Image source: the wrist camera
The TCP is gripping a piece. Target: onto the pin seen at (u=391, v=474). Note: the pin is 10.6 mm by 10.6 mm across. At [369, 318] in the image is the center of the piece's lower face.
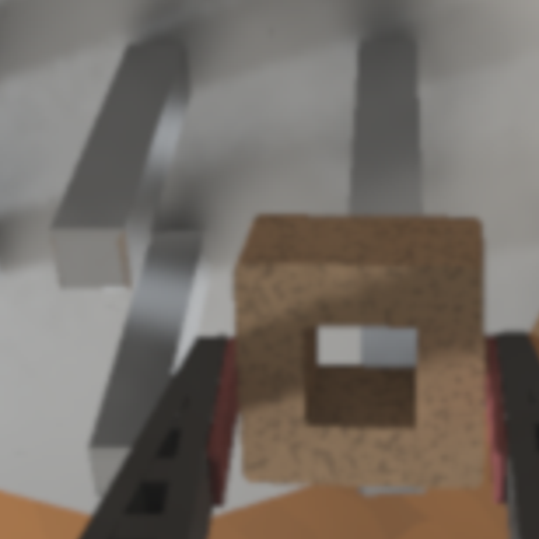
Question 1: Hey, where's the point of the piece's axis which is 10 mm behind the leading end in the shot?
[363, 357]
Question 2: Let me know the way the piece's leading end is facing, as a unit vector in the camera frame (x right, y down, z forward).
[0.05, -0.25, 0.97]
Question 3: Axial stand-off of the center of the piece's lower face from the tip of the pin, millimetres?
5.0 mm
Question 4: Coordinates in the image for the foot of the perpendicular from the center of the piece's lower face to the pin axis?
[391, 500]
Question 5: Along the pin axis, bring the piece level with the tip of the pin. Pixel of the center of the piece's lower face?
[369, 295]
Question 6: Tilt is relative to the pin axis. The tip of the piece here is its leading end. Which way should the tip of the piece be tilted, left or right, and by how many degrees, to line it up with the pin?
Left, 3.2 degrees
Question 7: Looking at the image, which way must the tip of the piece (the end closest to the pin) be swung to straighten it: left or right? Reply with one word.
left
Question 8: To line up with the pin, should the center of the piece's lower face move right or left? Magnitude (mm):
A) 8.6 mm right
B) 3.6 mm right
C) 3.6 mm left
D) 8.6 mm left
B
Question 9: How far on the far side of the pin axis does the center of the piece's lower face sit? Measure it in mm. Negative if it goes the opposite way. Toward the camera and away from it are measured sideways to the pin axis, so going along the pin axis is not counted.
-35.4
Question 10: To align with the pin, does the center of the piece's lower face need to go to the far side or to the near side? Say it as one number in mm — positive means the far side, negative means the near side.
35.4
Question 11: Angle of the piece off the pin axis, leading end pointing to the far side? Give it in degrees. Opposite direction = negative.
11.7
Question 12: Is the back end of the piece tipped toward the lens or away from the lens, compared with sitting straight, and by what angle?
Toward the lens, 11.7°
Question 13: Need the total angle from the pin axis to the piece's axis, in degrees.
12.1 degrees
